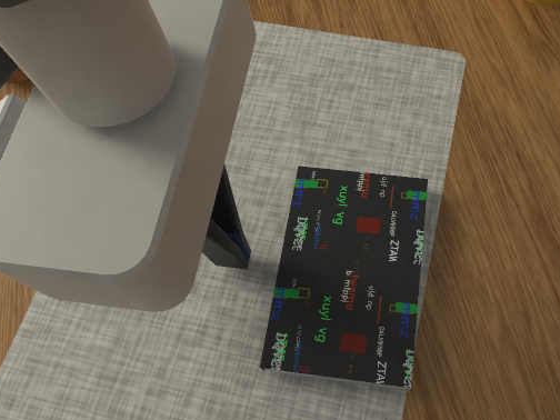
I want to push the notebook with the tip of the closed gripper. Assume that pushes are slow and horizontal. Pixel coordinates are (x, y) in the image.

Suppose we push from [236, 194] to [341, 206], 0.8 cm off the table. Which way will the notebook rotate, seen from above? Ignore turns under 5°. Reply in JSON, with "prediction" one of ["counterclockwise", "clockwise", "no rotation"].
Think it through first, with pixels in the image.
In the image, it goes mostly right.
The center of mass is at [349, 270].
The push's line passes above the center of mass.
Pushing right, above the center of mass, turns it clockwise.
Answer: {"prediction": "clockwise"}
